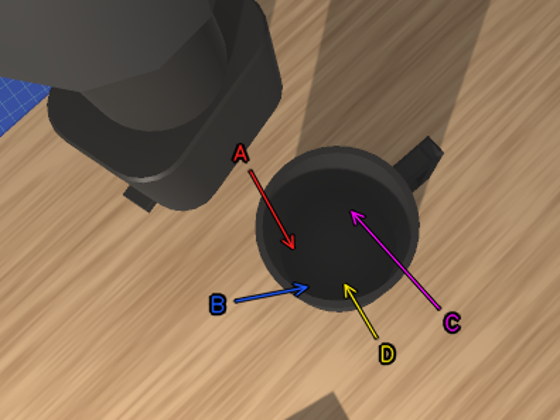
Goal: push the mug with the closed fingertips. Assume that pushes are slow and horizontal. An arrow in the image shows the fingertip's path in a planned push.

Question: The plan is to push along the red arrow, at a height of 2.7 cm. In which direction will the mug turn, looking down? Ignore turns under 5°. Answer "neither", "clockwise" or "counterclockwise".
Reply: counterclockwise
